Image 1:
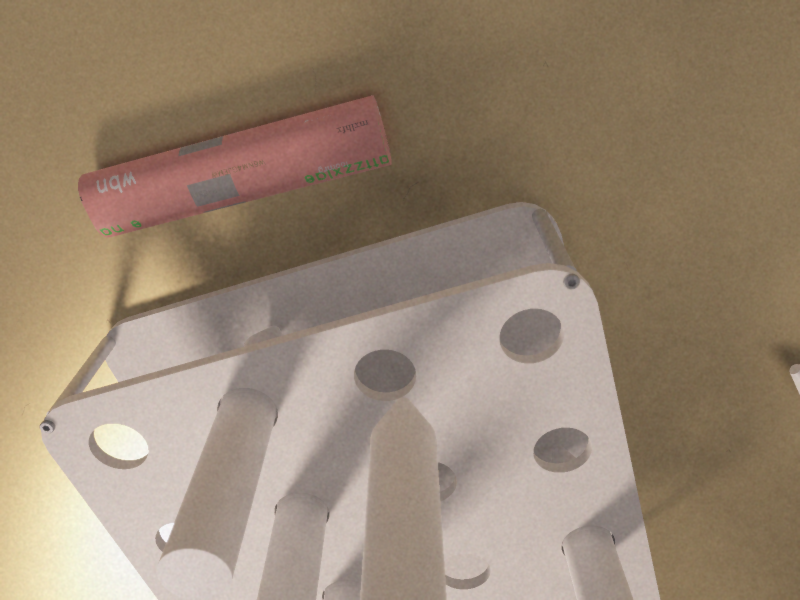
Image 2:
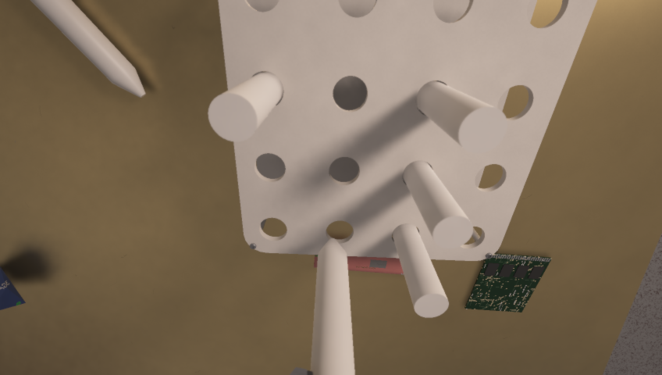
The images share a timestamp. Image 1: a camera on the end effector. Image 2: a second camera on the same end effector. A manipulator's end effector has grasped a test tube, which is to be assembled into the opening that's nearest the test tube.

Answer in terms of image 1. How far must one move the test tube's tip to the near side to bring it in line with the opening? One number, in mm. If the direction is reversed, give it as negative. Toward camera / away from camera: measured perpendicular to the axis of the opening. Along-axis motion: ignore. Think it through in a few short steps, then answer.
Image 1: leading end at (403, 403), opening at (385, 375)
Image 2: leading end at (332, 240), opening at (339, 232)
Let g be the gap along the axis, d the offset away from image 1's camera, and s the offset to the right in image 1
s ≈ 5.3 mm
In image 1 it looks 7.2 mm out along the axis: 0.57 g + 0.82 d - 0.02 s = 7.2
In image 2 it looks 5.0 mm out along the axis: 0.58 g - 0.74 d - 0.34 s = 5.0
Solving: g = 12.2 mm, d = 0.4 mm
Answer: +0.4
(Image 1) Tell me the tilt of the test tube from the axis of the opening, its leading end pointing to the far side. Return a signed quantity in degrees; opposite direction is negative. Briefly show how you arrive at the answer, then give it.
If it were straight, the test tube would be seen about 37° from end-on
It's seen about 37° from end-on
Its back end leans 37 - 37 = 0°
Answer: 0
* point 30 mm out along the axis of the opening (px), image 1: (382, 445)
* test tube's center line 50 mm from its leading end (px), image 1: (403, 552)
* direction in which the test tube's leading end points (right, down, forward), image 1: [0.00, -0.47, 0.88]
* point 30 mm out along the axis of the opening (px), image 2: (340, 263)
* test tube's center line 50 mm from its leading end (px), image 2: (332, 307)
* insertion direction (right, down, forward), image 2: [0.00, -0.47, 0.88]
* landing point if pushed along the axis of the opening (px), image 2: (332, 229)
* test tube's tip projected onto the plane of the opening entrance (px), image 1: (403, 377)
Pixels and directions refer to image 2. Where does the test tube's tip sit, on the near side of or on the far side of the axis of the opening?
near side
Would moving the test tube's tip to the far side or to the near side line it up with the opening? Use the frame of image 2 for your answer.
far side
